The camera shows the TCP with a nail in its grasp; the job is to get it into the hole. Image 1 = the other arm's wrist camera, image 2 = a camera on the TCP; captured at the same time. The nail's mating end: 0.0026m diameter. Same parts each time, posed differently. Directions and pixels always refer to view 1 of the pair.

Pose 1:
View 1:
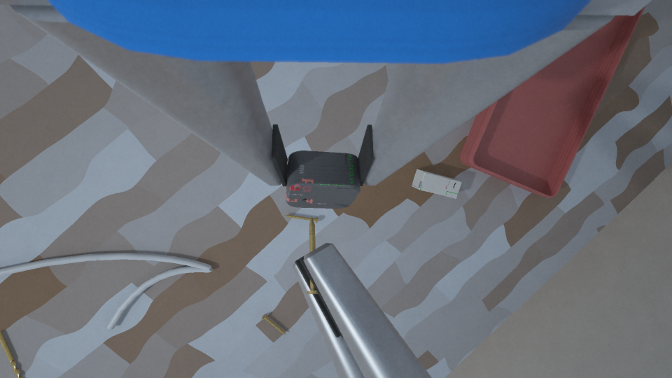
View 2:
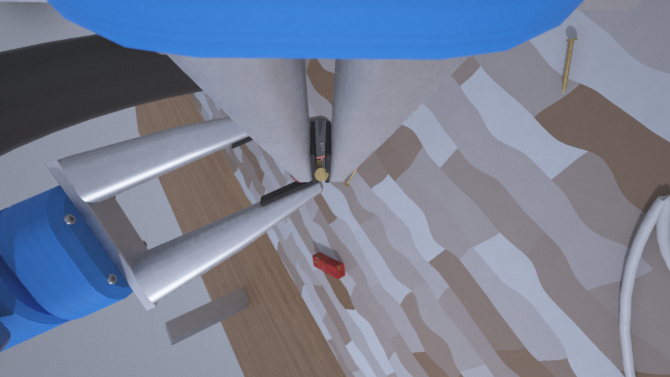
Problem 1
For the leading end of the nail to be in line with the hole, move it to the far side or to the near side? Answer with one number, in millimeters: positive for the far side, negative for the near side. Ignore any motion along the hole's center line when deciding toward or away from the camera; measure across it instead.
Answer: -0.8
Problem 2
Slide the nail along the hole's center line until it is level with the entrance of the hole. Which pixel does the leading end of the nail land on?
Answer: [311, 200]
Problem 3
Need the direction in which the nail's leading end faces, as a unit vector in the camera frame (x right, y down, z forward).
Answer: [-0.05, -0.93, 0.35]

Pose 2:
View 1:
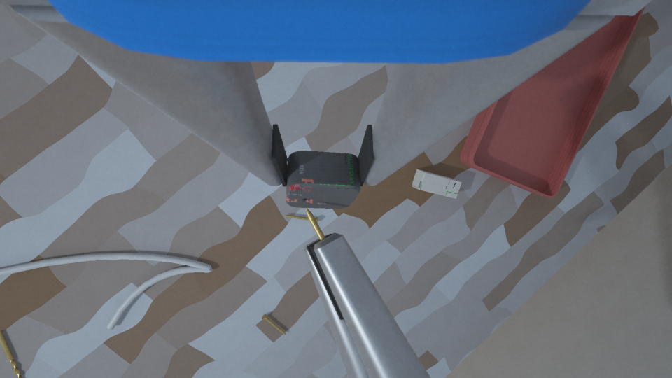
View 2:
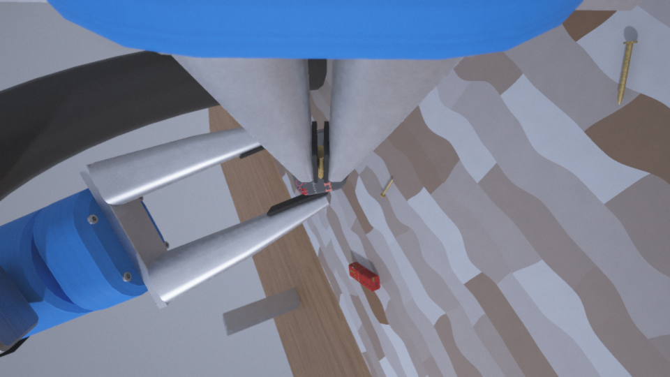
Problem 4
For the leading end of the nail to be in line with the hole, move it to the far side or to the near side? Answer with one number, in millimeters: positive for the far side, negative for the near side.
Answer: 0.9
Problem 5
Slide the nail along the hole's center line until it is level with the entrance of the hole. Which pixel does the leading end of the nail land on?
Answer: [305, 199]
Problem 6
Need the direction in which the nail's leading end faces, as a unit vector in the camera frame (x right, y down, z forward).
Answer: [-0.47, -0.88, -0.01]

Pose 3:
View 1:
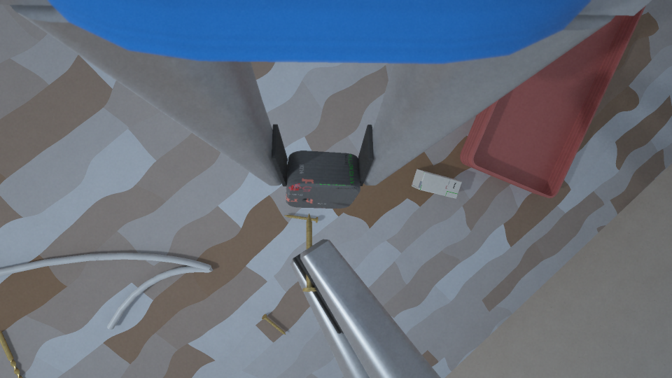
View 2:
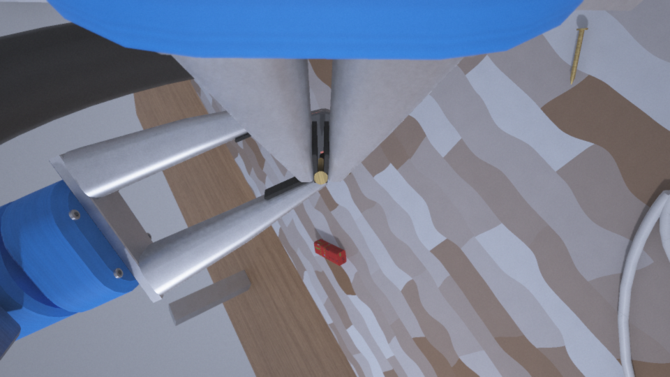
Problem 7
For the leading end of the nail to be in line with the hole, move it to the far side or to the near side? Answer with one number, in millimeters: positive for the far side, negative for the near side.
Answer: 0.8
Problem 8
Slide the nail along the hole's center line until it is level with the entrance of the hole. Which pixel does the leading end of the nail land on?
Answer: [309, 199]
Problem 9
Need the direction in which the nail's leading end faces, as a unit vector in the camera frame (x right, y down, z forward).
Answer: [-0.04, -0.92, 0.40]
